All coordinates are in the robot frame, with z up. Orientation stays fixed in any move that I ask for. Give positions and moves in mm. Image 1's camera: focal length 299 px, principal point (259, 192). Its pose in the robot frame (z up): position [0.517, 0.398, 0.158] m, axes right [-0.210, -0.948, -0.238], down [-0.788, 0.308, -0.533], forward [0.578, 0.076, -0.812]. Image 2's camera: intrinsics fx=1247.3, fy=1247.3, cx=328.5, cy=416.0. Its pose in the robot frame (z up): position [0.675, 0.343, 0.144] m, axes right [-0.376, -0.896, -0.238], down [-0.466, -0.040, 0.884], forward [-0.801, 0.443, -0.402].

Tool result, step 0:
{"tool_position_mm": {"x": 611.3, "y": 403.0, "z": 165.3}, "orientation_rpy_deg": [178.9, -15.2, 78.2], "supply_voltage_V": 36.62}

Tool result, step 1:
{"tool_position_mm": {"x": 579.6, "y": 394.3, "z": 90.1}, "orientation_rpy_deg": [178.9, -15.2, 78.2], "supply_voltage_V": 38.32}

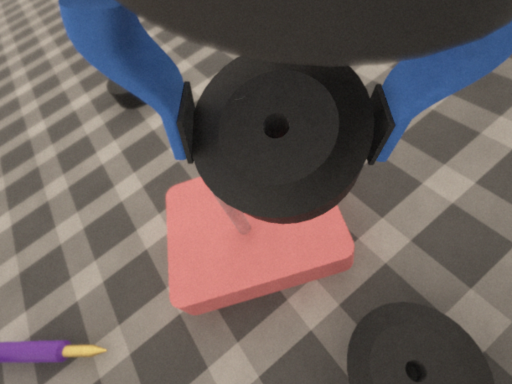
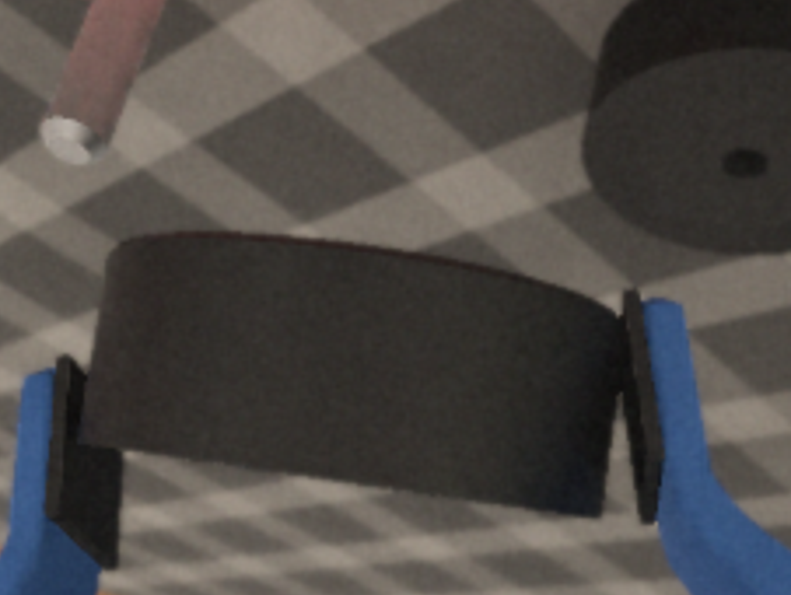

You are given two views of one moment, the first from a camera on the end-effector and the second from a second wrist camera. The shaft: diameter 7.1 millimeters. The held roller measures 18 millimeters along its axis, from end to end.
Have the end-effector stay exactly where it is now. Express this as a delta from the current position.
{"x": 0.0, "y": 0.0, "z": 0.0}
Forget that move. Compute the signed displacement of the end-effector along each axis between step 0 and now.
{"x": -31.7, "y": -8.7, "z": -75.2}
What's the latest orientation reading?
[178.9, -15.2, 78.2]
